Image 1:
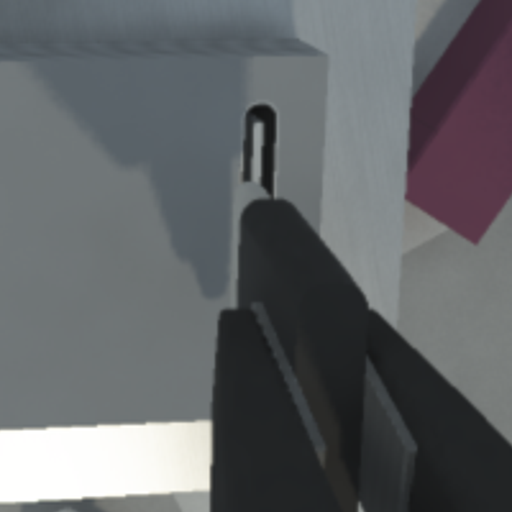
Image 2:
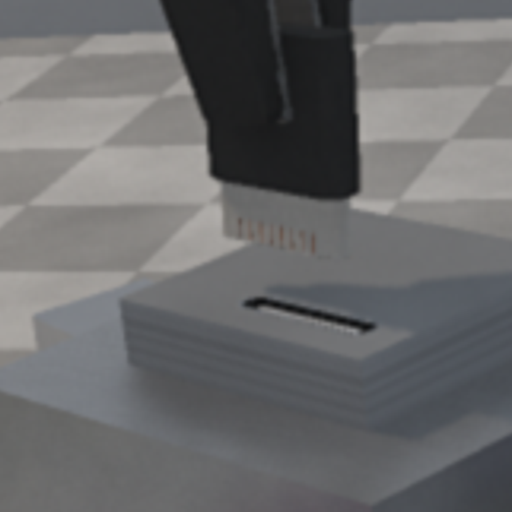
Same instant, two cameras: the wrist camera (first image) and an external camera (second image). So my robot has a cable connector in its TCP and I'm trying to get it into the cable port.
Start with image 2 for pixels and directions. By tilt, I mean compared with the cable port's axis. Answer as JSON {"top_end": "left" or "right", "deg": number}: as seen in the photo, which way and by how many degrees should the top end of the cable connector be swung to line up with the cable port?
{"top_end": "left", "deg": 4.1}
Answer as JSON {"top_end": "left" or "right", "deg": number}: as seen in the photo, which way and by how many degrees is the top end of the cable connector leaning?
{"top_end": "right", "deg": 4.1}
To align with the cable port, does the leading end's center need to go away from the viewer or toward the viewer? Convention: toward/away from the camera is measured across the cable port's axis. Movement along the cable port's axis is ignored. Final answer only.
toward
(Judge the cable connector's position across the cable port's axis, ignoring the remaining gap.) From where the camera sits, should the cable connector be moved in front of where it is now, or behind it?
in front
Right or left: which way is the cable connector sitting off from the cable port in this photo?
left
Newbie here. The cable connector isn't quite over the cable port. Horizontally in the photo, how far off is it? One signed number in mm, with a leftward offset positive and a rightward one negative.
+2.0 mm
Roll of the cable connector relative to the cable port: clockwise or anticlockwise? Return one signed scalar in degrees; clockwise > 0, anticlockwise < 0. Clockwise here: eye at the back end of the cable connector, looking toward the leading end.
-0.2
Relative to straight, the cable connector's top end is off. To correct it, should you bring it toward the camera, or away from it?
toward
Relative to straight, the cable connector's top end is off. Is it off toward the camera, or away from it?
away
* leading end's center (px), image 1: [245, 276]
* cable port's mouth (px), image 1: [257, 197]
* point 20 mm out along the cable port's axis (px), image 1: [312, 250]
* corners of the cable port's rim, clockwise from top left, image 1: [245, 105], [277, 104], [269, 287], [237, 288]
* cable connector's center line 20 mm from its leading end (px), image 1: [286, 344]
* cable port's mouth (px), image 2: [307, 315]
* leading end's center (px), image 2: [286, 245]
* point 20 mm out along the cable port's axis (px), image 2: [293, 197]
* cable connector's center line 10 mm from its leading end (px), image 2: [283, 186]
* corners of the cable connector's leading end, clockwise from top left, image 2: [219, 236], [238, 231], [357, 255], [337, 261]
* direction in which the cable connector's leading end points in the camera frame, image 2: [0.05, 0.96, 0.26]
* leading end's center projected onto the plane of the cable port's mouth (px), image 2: [293, 297]
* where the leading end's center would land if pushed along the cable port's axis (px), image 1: [224, 251]
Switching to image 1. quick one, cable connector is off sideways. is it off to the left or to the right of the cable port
to the left
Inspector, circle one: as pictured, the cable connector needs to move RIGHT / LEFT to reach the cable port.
Right
